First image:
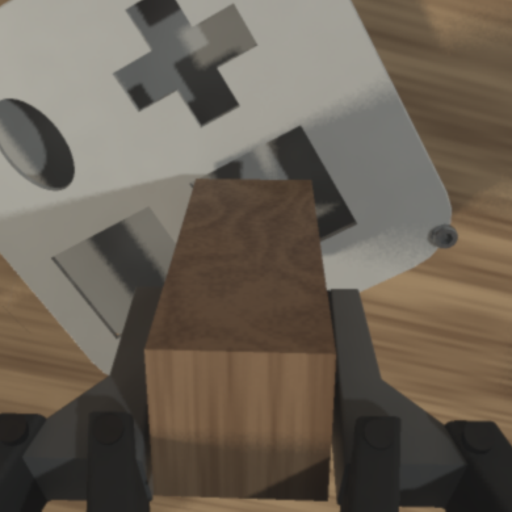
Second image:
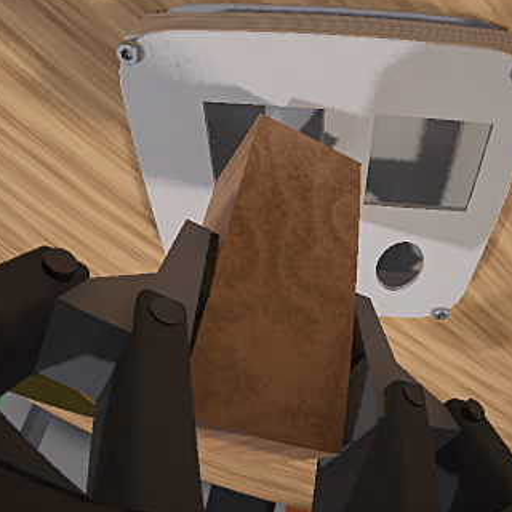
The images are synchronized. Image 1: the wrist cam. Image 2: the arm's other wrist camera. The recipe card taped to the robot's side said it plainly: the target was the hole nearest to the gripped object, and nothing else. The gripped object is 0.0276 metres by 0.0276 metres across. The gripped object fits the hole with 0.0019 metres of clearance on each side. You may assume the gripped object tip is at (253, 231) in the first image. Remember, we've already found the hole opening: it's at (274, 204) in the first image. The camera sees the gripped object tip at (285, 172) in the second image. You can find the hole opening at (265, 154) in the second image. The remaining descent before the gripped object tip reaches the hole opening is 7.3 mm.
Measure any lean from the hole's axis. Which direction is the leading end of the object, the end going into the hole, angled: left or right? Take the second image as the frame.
left

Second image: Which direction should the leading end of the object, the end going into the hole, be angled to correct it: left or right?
right

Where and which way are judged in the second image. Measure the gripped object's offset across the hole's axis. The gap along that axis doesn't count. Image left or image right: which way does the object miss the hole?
Image right

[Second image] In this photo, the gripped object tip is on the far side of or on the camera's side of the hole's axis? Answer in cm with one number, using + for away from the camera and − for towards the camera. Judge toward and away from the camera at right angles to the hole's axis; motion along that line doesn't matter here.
-0.2

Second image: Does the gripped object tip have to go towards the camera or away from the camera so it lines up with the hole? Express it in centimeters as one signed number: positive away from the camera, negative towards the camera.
0.2

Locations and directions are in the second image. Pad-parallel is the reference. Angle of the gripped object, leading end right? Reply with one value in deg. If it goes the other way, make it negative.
-1

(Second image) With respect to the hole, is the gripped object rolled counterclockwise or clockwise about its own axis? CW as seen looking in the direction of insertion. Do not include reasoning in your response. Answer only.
Clockwise

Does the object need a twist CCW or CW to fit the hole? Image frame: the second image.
It needs a 29° twist CCW.

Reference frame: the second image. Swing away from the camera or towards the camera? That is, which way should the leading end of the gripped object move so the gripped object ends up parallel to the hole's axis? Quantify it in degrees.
Away, 5°

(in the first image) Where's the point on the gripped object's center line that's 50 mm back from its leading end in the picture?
(244, 357)

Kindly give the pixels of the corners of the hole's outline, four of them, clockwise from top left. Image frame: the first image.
(189, 183), (300, 124), (357, 224), (251, 275)

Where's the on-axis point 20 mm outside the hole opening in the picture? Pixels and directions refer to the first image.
(278, 245)

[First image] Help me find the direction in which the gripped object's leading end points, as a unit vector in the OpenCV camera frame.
[0.05, -0.34, 0.94]

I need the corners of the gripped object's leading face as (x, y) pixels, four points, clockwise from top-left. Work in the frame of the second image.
(260, 112), (361, 163), (305, 220), (216, 180)

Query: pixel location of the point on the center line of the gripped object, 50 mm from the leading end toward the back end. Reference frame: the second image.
(247, 358)

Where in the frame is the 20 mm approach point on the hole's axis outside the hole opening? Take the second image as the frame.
(249, 206)

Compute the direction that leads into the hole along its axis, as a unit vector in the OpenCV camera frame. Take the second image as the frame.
[0.18, -0.59, 0.78]

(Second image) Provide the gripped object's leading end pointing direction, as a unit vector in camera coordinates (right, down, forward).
[0.17, -0.66, 0.73]

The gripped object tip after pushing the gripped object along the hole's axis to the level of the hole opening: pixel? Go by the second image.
(289, 155)

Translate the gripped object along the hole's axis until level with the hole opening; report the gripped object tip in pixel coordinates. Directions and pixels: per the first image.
(252, 217)

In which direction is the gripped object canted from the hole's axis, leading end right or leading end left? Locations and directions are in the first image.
Right

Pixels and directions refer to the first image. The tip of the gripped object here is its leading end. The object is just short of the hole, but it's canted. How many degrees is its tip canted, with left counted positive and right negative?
-2°

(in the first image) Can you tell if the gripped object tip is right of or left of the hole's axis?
Left

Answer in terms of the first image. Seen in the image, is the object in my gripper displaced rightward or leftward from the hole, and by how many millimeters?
Leftward, 6 mm
